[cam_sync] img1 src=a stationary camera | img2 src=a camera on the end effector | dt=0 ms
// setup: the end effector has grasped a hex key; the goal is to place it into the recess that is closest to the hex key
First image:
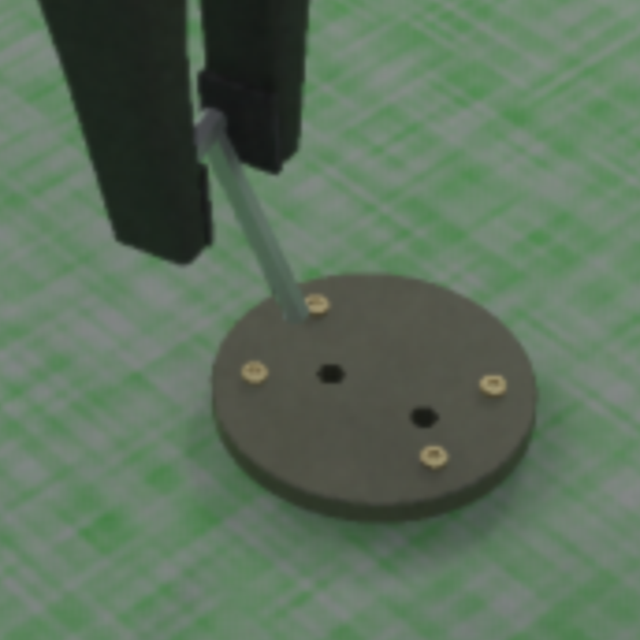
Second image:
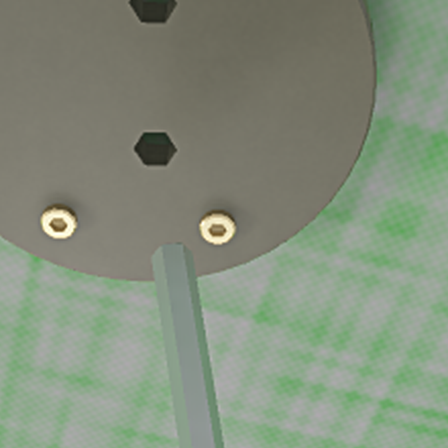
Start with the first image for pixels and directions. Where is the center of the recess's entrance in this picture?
[331, 374]
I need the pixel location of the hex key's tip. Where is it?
[297, 316]
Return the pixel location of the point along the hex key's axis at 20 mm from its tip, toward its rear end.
[258, 233]
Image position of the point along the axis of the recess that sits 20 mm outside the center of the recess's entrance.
[332, 289]
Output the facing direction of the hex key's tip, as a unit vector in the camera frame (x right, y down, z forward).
[0.38, 0.78, 0.50]
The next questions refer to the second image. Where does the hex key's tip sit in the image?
[171, 252]
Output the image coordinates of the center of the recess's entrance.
[155, 149]
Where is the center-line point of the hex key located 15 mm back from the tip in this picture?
[188, 362]
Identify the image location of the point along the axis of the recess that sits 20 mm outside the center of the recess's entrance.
[144, 252]
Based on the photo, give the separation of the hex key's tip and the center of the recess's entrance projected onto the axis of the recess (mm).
13.1
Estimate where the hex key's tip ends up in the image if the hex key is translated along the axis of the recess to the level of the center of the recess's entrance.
[176, 186]
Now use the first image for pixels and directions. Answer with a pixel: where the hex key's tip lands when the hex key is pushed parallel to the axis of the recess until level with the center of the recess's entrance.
[297, 371]
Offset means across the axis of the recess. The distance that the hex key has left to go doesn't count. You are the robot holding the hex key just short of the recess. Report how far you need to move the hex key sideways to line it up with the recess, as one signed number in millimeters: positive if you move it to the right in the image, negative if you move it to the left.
+5.9 mm
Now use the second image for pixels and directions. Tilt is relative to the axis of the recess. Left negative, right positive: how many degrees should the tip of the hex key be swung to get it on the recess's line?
11.6°
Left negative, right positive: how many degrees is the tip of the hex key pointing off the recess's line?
-11.6°
